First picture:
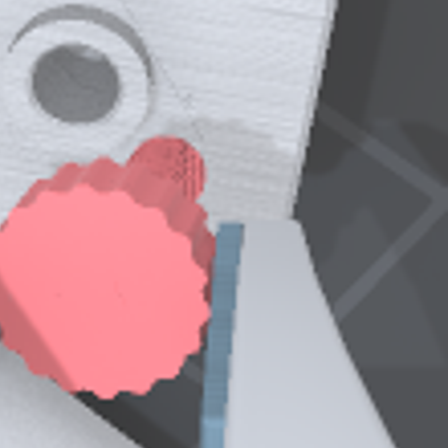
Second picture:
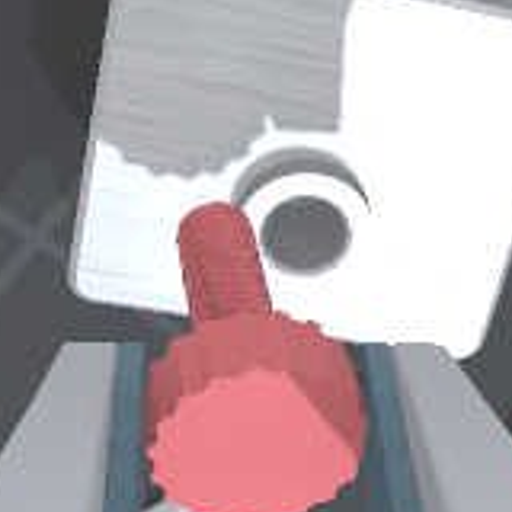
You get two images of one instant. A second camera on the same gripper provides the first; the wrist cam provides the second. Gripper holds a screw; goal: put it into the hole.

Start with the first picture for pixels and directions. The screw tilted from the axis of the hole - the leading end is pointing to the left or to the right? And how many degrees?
9° right
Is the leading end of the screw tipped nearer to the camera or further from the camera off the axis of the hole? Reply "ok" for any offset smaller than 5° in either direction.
Further
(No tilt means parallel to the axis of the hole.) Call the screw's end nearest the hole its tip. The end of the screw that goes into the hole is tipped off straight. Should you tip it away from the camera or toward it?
toward
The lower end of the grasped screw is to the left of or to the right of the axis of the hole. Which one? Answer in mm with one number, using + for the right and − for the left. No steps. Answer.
10.8
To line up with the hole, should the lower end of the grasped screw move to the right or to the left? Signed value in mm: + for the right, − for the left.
-10.8
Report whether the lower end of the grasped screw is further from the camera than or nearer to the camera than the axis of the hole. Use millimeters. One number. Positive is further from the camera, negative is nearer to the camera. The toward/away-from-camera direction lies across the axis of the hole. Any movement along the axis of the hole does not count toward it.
2.6
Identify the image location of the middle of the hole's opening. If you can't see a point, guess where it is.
[75, 88]
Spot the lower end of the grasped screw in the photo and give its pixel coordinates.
[168, 171]
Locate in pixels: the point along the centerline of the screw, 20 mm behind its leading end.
[123, 244]
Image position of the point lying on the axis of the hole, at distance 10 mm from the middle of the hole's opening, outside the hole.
[62, 132]
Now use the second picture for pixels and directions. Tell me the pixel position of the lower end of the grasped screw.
[214, 231]
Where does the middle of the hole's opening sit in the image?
[305, 236]
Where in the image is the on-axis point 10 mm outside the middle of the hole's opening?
[311, 281]
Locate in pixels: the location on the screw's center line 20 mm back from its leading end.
[241, 362]
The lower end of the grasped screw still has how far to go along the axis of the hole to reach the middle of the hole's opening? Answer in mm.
8.5 mm
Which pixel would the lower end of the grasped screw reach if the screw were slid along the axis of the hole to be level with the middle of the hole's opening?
[213, 195]
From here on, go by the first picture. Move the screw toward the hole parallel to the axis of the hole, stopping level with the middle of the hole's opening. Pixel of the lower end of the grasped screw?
[173, 132]
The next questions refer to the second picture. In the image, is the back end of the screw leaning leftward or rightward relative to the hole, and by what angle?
Rightward, 6°
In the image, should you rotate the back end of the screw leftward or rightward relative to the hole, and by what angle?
Leftward, 6°
